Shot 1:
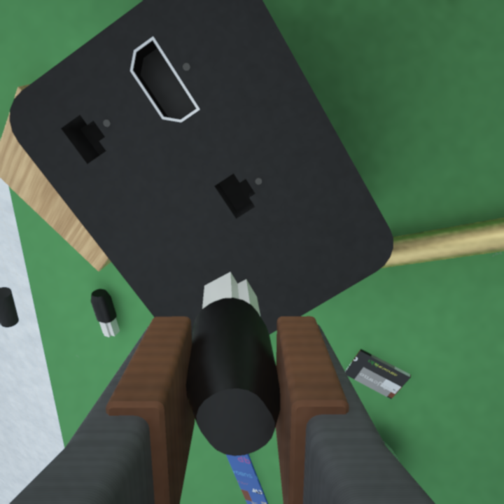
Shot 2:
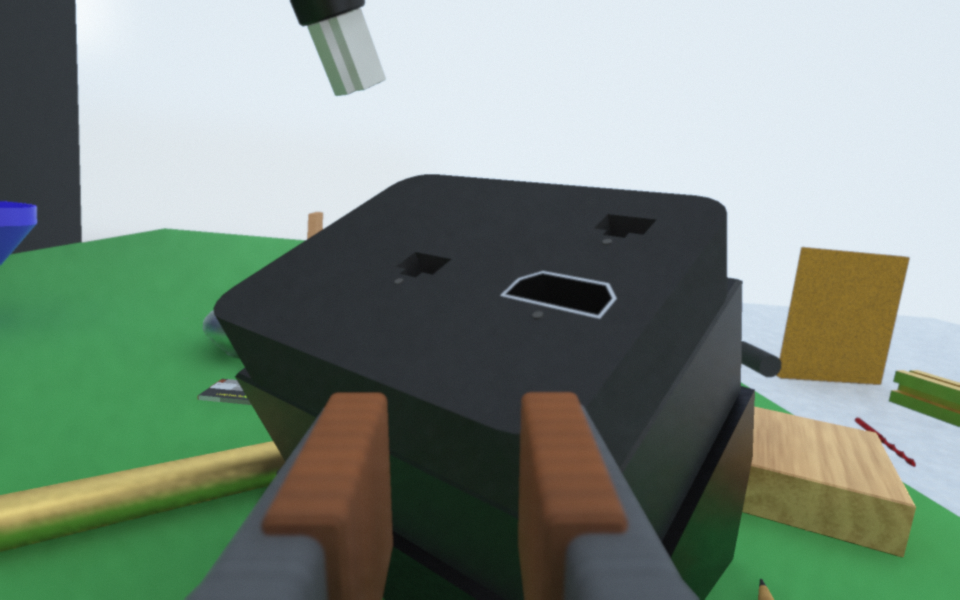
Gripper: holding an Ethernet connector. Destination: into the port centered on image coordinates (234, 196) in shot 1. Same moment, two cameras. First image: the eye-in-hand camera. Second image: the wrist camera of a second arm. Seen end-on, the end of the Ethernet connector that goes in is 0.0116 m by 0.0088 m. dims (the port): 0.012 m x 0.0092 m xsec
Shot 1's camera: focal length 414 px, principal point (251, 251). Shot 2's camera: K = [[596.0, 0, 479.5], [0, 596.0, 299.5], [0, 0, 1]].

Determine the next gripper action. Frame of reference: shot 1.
Tilt the Ethernet connector's tail end 3° left and 3° up in the image, pivoting on its tip. Roll it 4° counterclockwise, as seen from its tail end. Move the Ethernet connector 0.7 mm right and 17.8 mm up in the image. Then slide it straight in.
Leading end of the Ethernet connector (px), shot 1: (230, 298)
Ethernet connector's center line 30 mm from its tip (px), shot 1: (234, 381)
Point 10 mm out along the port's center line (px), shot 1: (234, 201)
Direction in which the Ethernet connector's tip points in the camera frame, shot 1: [-0.07, -0.33, 0.94]
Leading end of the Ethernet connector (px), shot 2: (360, 87)
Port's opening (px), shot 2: (423, 262)
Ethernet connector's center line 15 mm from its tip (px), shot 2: (333, 16)
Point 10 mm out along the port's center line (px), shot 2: (411, 225)
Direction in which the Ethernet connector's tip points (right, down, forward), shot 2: [0.28, 0.82, 0.50]
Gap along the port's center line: 37.7 mm
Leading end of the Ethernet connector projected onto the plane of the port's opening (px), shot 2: (408, 234)
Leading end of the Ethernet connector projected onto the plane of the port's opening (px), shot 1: (233, 253)
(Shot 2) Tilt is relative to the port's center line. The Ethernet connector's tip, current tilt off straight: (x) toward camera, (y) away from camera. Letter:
x
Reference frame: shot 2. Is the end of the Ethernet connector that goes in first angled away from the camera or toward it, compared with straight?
toward
